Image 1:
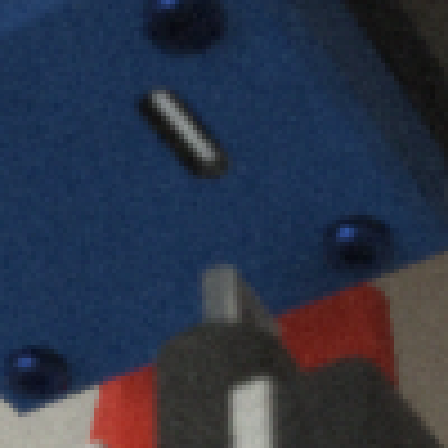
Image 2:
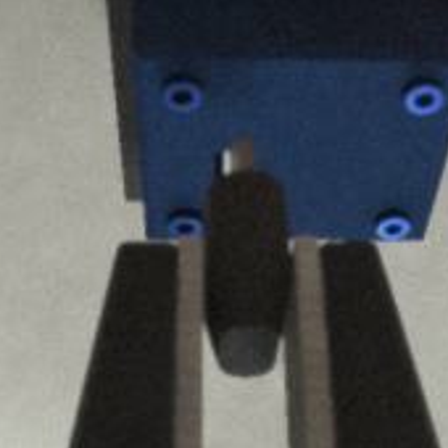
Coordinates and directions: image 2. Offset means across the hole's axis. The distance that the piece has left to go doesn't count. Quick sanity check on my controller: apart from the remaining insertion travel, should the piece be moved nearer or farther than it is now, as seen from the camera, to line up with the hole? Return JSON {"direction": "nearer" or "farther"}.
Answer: {"direction": "farther"}

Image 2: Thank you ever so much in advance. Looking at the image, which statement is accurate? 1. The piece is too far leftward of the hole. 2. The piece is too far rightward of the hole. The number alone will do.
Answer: 2

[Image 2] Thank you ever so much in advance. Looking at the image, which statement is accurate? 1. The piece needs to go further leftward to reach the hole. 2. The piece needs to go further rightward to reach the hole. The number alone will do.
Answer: 1

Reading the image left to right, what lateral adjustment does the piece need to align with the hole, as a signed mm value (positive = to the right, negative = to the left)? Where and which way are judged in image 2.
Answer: -2 mm
